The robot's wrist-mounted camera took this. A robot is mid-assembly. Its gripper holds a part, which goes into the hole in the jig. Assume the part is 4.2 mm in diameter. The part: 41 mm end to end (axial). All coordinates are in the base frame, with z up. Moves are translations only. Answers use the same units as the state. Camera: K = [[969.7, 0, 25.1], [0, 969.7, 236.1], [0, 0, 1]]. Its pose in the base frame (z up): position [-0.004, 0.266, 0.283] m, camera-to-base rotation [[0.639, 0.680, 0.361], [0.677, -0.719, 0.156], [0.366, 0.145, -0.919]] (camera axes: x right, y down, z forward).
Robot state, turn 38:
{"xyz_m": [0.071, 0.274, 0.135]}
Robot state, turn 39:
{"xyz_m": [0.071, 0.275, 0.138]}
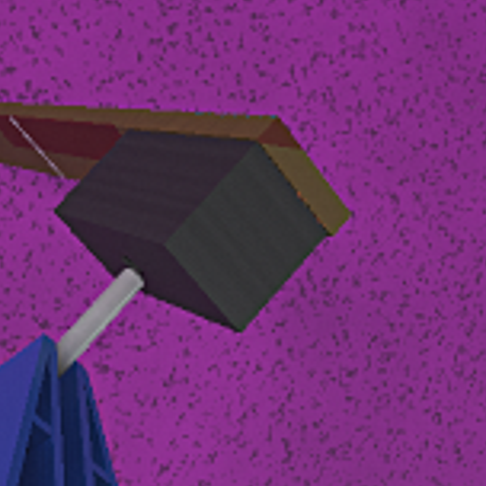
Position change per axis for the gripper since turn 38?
[0.000, 0.001, 0.003]
